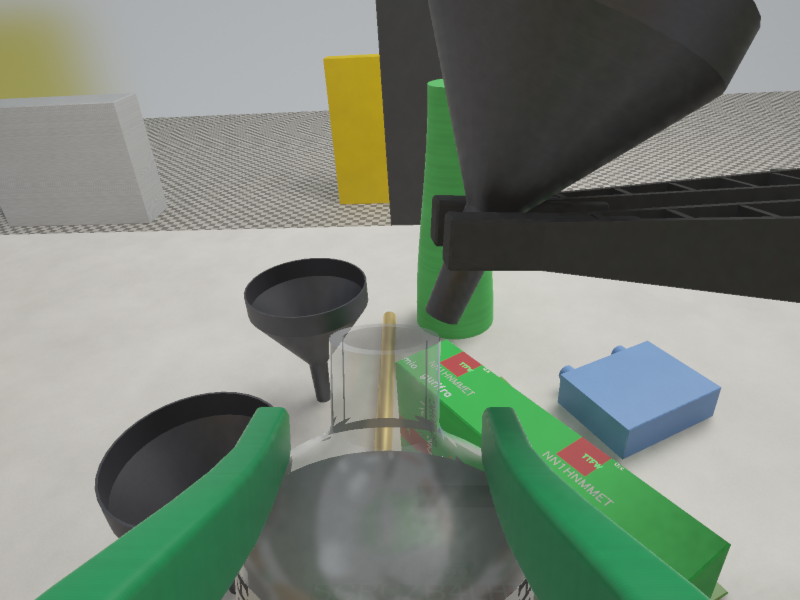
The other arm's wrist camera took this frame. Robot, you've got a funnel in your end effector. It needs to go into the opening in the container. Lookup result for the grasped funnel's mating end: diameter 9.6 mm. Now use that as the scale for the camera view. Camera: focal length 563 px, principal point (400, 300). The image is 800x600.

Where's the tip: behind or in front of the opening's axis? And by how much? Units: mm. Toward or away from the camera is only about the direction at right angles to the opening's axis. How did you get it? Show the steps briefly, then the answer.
Tip at (441, 315), opening at (384, 337)
Gap along the axis ≈ 1.6 mm
Pushed straight in, it lands at (441, 322)
Its miss has a component of 15.2 px away from the viewer
Scale that way ≈ 1.29 px/mm
Offset = 15.2 / 1.29 = 11.8 mm
=> 11.8 mm behind
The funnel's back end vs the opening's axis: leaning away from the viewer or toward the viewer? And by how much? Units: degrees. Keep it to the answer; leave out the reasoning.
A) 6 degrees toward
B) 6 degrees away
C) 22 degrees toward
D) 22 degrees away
A
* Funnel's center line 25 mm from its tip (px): (490, 207)
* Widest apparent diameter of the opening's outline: 86 px
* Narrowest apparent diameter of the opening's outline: 24 px
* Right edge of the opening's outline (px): (427, 338)
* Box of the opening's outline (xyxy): [341, 326, 427, 350]
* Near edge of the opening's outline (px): (382, 350)
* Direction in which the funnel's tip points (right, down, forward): [-0.37, 0.88, 0.31]
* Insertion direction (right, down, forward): [0.00, 0.98, 0.21]
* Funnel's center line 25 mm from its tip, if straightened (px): (443, 197)
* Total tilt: 23 degrees
